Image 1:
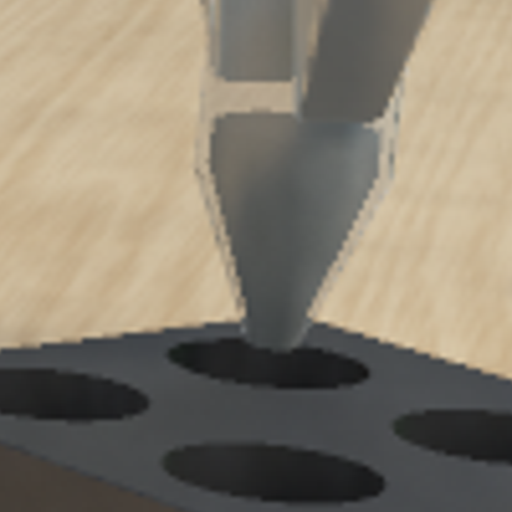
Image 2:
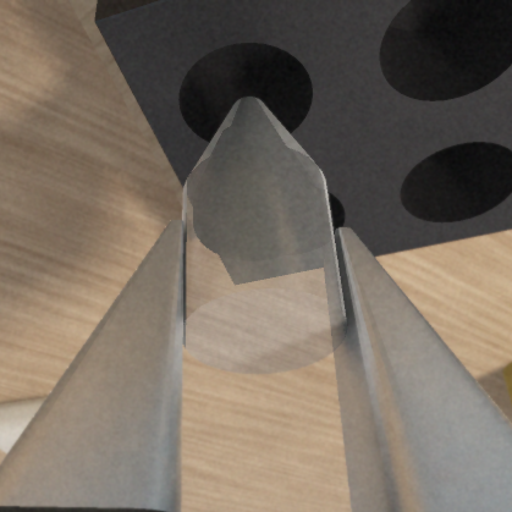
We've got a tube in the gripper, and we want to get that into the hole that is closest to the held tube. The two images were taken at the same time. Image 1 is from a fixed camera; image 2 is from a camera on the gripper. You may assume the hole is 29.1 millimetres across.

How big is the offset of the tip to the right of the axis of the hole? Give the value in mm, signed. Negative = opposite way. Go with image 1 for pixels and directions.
0.2
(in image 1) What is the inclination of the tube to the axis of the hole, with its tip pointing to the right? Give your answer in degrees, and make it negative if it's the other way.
0
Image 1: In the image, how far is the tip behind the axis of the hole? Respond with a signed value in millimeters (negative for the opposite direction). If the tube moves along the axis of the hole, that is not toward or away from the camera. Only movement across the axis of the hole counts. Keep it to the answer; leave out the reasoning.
-0.5
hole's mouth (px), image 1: (268, 363)
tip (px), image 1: (272, 344)
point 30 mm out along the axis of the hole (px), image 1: (291, 160)
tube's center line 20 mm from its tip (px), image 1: (287, 209)
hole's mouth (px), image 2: (245, 100)
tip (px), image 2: (248, 109)
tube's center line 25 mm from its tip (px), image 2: (254, 196)
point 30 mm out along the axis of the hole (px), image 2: (252, 204)
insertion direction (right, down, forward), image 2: [-0.01, -0.83, 0.56]
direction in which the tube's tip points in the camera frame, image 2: [-0.01, -0.83, 0.56]
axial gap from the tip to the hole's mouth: 3.0 mm
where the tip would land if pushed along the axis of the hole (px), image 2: (247, 100)
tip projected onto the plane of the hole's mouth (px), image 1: (269, 364)
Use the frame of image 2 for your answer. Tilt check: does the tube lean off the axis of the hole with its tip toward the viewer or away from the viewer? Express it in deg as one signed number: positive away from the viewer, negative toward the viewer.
0
